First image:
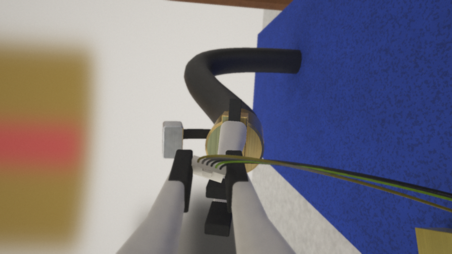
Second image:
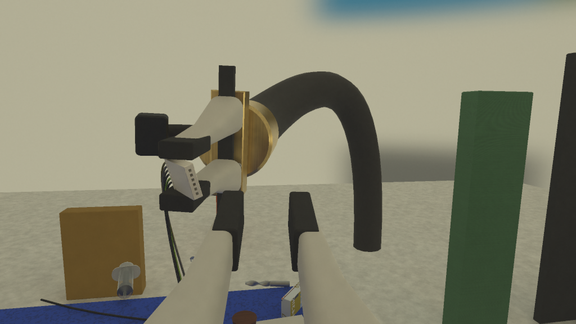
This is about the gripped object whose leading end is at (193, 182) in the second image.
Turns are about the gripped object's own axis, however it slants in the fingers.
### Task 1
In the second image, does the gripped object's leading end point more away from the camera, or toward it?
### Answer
Toward

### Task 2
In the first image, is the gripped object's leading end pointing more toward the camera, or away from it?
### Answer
Away

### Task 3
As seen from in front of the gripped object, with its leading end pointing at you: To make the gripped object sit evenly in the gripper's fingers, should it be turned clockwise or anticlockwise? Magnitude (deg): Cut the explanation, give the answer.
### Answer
Clockwise, 17°
